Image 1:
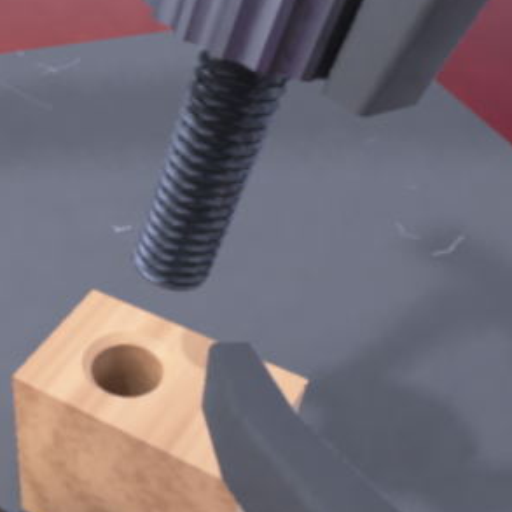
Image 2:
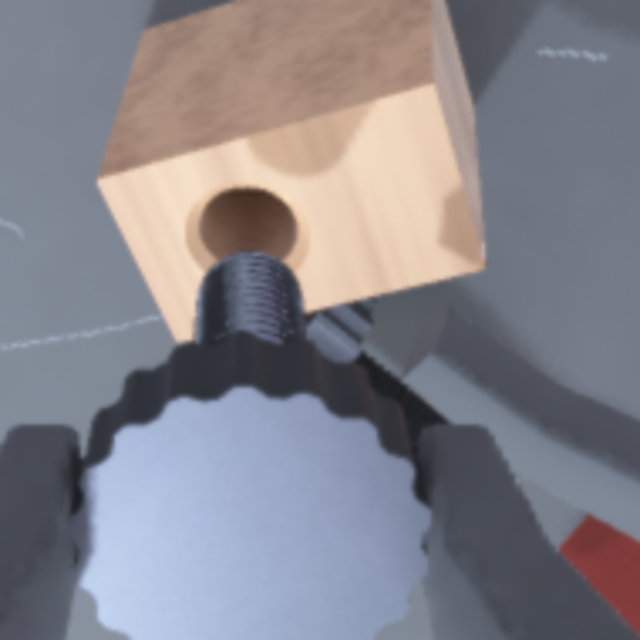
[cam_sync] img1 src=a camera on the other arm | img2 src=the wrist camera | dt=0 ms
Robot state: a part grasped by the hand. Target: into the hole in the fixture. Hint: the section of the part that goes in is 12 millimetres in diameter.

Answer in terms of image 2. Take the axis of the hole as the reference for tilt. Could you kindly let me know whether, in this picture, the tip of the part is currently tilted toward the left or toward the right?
The tip is tilted toward the left.
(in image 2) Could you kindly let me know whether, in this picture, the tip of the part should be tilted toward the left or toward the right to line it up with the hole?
The tip should be tilted toward the right.
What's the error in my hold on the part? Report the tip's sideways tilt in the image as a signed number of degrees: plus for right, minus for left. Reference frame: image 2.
-3°
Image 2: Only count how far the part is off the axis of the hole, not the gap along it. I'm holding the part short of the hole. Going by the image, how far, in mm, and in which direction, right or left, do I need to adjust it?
1.3 mm, left
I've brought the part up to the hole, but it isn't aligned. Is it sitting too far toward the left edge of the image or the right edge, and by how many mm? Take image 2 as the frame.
The right edge, 1.3 mm
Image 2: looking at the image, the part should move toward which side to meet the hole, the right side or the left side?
the left side
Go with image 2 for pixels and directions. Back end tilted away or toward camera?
toward
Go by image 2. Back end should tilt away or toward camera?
away
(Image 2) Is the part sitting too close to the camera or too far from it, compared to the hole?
Too close
